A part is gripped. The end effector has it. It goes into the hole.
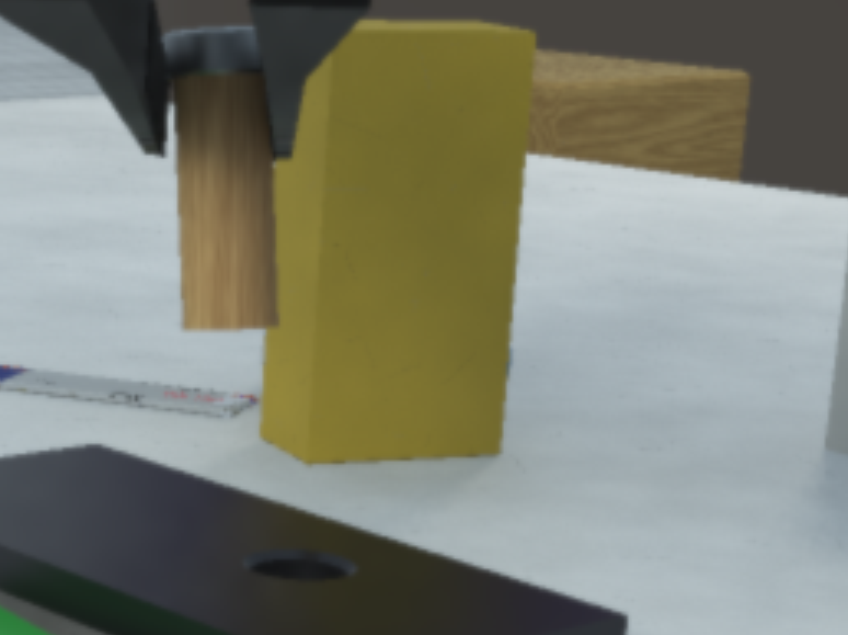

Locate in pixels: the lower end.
(230, 328)
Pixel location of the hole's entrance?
(299, 564)
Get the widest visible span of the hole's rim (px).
98
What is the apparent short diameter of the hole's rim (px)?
26
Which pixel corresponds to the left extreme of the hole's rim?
(250, 561)
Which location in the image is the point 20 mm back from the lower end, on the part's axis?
(225, 180)
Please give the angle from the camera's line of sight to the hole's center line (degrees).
75
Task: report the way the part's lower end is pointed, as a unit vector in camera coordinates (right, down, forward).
[0.04, 0.99, 0.16]
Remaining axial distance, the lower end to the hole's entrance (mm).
34.6 mm
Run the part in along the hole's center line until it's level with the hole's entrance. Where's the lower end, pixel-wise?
(218, 571)
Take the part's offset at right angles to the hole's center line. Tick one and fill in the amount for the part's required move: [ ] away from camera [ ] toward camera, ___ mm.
Away from camera, 6.1 mm
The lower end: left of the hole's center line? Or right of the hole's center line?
Left
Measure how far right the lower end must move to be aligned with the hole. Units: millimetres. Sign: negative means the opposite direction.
11.4
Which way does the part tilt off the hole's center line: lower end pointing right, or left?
Right
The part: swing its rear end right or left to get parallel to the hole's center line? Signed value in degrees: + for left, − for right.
-5
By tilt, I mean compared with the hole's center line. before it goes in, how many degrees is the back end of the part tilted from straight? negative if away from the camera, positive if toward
-8°
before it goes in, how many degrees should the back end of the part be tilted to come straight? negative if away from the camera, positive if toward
+8°
